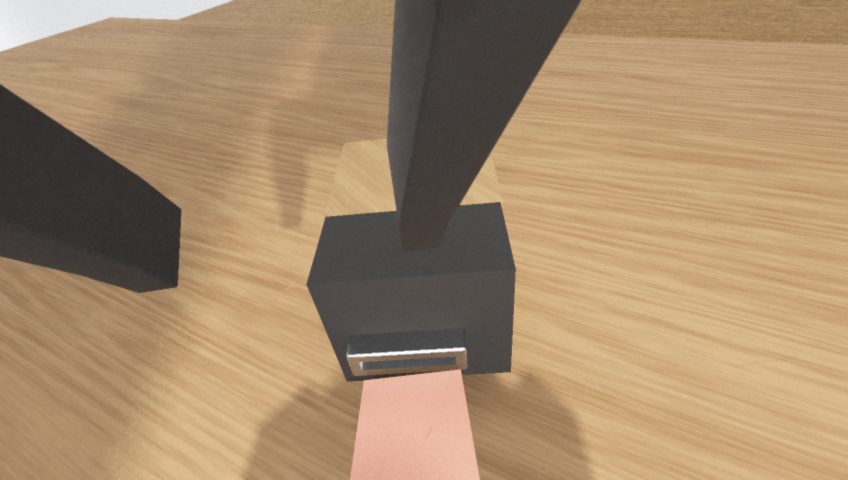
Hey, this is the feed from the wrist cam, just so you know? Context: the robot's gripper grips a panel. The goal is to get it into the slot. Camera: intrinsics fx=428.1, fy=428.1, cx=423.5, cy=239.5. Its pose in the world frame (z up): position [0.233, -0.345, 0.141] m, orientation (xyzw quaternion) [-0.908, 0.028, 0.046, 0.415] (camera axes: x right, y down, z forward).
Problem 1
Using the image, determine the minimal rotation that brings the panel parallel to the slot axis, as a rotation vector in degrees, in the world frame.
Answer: [18, 0, -4]
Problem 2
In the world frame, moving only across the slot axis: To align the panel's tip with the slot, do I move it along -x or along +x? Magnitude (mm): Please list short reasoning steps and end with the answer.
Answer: Move right ≈ -1.6 mm, along [0.99, -0.01, -0.14]
Move farther from the camera ≈ -1.1 mm, along [-0.14, 0.00, -0.99]
x: -1.6 × 0.99 + -1.1 × -0.14 = -1.4 mm
So: -x, 1.4 mm
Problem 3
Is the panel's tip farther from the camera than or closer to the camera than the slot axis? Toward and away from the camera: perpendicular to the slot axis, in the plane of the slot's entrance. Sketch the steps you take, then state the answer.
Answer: Leading end at (412, 379), slot at (407, 363)
Gap along the axis ≈ 4.5 mm
Pushed straight in, it lands at (413, 365)
Its miss has a component of 2.1 px farther from the camera
Scale that way ≈ 1.96 px/mm
Offset = 2.1 / 1.96 = 1.1 mm
So: farther
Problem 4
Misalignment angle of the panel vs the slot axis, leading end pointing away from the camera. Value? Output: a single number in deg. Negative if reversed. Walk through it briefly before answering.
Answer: If it were straight, the panel would be seen about 59° from end-on
It's seen about 40° from end-on
Its rear end leans 59 - 40 = 19° closer to the camera, so its leading end points farther from the camera
So: 19
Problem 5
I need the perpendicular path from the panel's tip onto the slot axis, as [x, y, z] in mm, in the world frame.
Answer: [-1.5, 0.0, 1.3]
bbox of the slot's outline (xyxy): [358, 356, 456, 370]
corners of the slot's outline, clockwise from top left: (358, 362), (455, 356), (456, 364), (361, 370)
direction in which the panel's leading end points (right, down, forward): [-0.04, -0.38, 0.93]
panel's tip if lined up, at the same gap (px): (407, 377)
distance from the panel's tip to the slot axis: 2.0 mm
